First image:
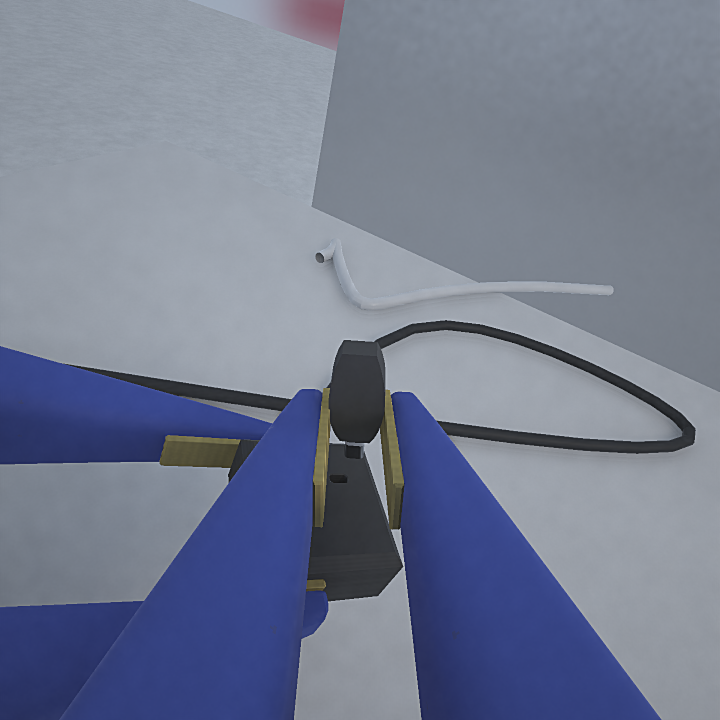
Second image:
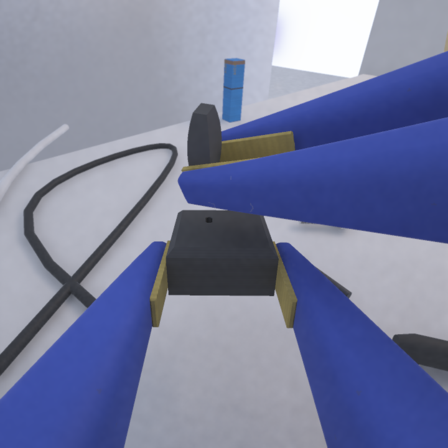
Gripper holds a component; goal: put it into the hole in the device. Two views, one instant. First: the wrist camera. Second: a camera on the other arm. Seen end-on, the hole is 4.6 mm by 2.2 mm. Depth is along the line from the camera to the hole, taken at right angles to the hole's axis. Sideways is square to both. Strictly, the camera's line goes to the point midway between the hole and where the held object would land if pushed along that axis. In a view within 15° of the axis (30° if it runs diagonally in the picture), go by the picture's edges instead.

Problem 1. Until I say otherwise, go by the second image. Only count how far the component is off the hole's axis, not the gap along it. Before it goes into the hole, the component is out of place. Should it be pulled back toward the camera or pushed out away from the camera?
Pulled back
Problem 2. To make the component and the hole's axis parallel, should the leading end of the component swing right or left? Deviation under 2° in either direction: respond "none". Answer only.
none
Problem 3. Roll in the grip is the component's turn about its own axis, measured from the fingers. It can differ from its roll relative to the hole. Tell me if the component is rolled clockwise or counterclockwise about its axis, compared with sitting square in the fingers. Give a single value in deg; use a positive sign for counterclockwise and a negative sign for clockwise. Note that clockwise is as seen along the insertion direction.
-4
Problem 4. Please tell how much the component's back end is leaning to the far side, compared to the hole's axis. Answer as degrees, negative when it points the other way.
-20
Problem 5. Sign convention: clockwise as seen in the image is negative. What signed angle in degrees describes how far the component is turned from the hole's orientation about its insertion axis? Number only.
-19
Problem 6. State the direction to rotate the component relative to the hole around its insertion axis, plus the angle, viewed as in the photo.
counterclockwise, 19°
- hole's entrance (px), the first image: (338, 478)
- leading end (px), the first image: (353, 455)
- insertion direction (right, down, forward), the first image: [-0.35, 0.74, 0.57]
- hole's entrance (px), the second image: (209, 219)
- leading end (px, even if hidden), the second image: (206, 198)
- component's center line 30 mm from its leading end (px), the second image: (204, 114)
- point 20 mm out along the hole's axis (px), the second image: (209, 163)
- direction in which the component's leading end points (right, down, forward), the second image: [0.00, 0.69, 0.72]
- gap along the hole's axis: 7.5 mm
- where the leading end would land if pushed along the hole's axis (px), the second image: (206, 218)
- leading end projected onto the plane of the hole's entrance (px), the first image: (342, 475)
